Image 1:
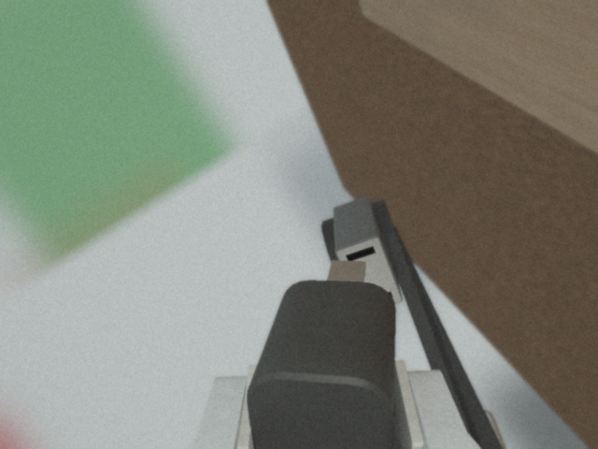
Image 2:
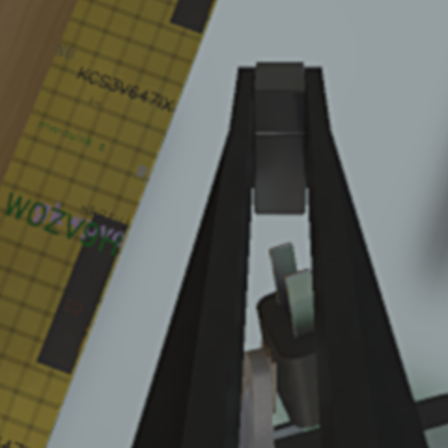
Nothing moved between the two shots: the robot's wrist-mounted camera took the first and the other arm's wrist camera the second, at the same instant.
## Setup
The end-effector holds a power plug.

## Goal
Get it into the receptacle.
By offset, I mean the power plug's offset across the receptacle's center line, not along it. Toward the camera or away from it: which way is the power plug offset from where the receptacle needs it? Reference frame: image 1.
Toward

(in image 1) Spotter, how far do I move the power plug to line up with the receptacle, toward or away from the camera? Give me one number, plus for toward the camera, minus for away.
-10.1 mm

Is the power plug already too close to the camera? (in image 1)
Yes

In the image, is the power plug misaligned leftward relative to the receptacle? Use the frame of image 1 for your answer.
Yes

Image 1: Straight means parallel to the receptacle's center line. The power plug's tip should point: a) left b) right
a

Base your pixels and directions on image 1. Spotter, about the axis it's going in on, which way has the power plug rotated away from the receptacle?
Clockwise

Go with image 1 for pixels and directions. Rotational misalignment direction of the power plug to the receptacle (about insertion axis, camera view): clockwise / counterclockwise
clockwise

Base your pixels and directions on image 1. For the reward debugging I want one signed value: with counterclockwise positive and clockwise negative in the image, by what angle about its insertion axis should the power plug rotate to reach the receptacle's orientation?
19°
